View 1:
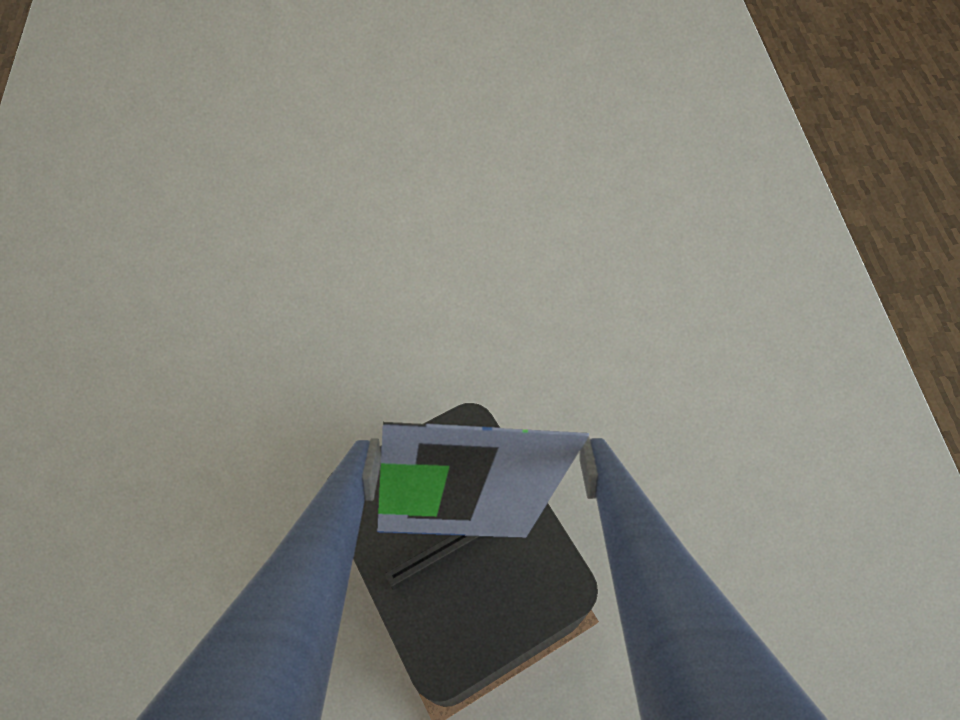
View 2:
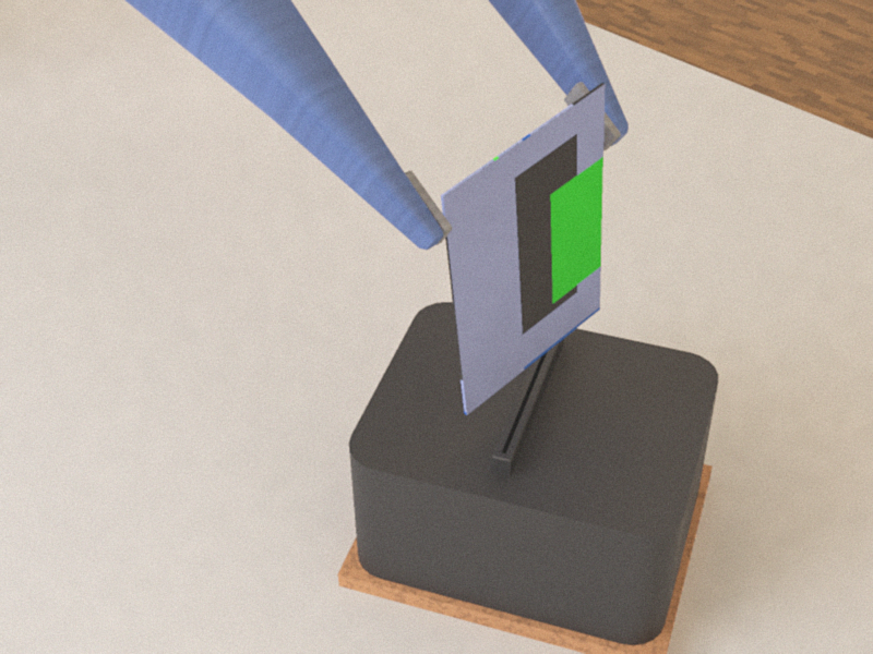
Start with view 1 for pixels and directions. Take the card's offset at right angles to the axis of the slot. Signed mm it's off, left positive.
1.4 mm
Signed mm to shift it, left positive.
-1.4 mm
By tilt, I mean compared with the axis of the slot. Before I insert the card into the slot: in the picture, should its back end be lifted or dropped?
Dropped
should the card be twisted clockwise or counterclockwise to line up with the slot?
counterclockwise
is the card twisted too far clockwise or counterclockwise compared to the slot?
clockwise
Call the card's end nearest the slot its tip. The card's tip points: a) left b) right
a
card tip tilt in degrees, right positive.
-9
